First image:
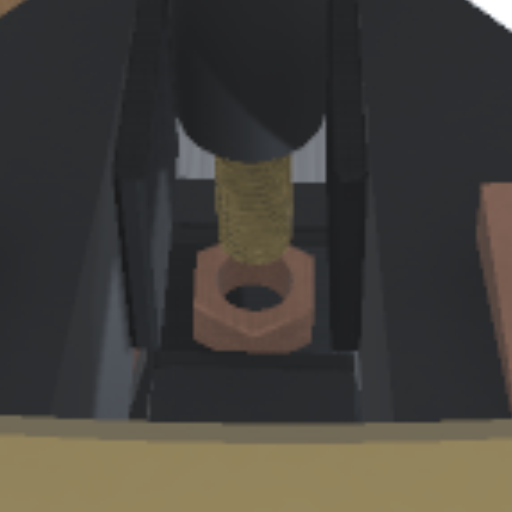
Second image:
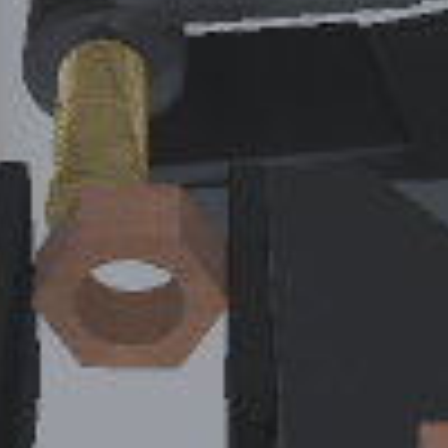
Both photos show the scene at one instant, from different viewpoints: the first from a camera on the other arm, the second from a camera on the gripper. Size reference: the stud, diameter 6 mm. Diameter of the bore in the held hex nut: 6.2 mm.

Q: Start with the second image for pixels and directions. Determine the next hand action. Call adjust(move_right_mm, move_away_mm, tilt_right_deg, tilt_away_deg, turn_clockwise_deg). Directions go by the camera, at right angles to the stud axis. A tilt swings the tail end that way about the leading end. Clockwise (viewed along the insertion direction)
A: adjust(-2.3, 0.2, 0, 3, 0)
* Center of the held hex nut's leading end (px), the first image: (254, 280)
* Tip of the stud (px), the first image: (255, 237)
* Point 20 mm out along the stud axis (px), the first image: (259, 366)
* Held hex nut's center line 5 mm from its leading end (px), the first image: (252, 313)
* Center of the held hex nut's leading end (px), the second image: (132, 249)
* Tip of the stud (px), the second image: (93, 220)
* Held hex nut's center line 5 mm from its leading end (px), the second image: (129, 303)
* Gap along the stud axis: 2.7 mm
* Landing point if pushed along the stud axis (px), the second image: (133, 219)
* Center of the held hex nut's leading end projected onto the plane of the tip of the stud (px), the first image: (253, 260)
